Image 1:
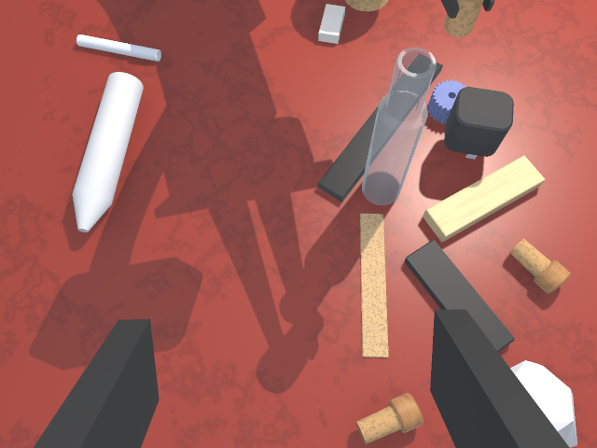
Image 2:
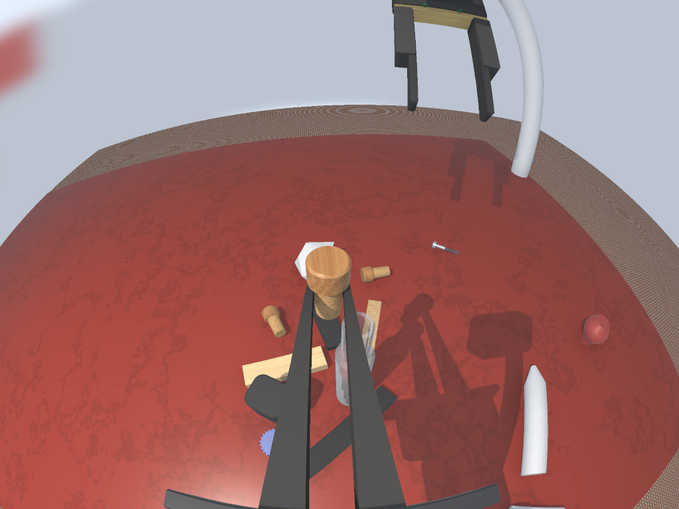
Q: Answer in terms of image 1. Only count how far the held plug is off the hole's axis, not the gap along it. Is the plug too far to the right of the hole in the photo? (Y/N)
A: Y
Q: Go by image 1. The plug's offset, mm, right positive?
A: 13.0 mm
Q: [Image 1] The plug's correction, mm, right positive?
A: -13.0 mm
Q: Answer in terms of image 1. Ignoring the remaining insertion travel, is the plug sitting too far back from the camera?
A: Yes.
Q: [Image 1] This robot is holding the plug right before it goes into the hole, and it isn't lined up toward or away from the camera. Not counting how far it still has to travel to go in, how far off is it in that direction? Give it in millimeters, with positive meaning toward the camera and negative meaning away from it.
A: -9.2 mm
